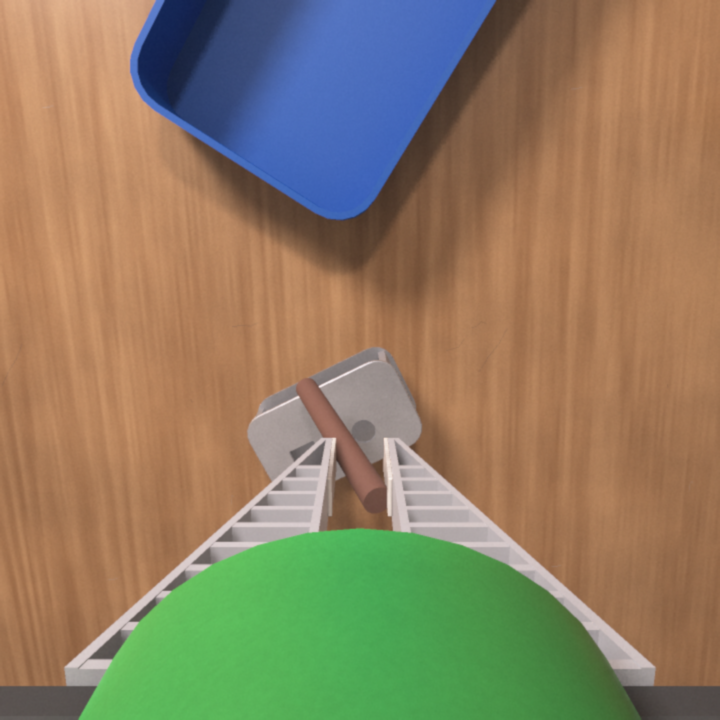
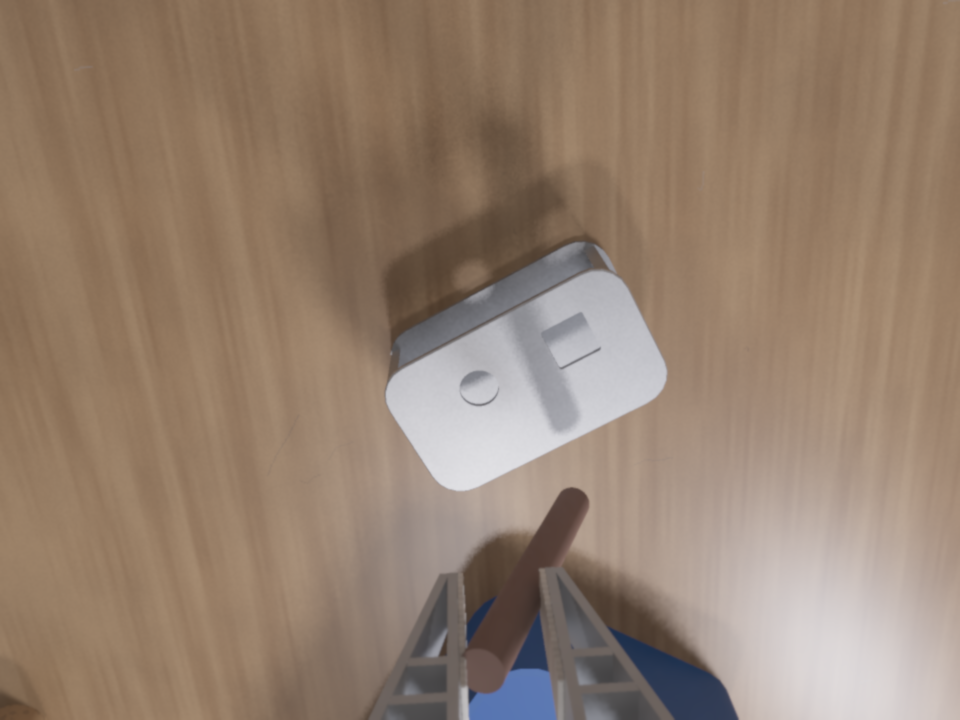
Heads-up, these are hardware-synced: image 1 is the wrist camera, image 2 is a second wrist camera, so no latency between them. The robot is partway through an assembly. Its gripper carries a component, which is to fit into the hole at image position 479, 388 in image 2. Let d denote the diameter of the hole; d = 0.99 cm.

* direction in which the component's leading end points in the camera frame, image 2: [0.30, -0.21, 0.93]
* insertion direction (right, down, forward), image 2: [-0.04, -0.37, 0.93]
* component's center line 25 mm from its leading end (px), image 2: (549, 546)
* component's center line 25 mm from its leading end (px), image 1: (325, 418)
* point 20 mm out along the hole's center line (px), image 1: (364, 449)
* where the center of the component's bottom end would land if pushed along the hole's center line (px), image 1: (310, 375)
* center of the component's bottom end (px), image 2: (573, 502)
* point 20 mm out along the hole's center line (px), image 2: (482, 424)

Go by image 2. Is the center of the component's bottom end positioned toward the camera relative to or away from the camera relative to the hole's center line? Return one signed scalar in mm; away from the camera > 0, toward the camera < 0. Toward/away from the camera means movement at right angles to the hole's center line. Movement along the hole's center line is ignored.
+26.1

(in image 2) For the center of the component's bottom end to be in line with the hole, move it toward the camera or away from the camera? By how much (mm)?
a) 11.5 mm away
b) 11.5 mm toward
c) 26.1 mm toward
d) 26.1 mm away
c
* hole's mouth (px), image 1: (363, 431)

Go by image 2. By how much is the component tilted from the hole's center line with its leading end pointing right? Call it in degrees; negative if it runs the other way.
+18

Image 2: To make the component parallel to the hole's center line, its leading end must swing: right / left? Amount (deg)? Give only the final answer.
18° left
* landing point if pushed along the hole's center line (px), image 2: (563, 466)

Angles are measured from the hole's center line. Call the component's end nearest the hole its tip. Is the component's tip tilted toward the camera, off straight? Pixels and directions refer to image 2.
No.

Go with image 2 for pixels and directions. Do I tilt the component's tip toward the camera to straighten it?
Yes.
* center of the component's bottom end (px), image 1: (306, 387)
